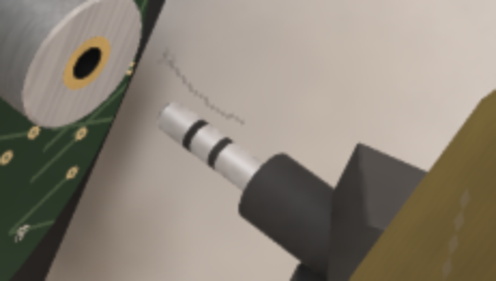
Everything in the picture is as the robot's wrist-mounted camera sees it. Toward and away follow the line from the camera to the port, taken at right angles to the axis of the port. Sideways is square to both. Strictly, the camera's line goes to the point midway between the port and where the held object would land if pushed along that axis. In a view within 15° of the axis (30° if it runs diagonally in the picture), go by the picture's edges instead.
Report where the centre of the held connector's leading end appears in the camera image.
(165, 113)

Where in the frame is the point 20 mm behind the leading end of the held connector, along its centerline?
(309, 218)

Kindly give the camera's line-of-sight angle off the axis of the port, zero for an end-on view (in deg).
57°

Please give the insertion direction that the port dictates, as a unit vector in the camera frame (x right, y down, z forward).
[-0.77, -0.47, 0.43]

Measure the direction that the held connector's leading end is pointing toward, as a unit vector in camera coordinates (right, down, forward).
[-0.77, -0.47, 0.43]

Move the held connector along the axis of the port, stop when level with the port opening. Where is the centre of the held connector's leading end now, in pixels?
(90, 57)

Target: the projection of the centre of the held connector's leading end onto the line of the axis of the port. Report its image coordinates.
(161, 118)
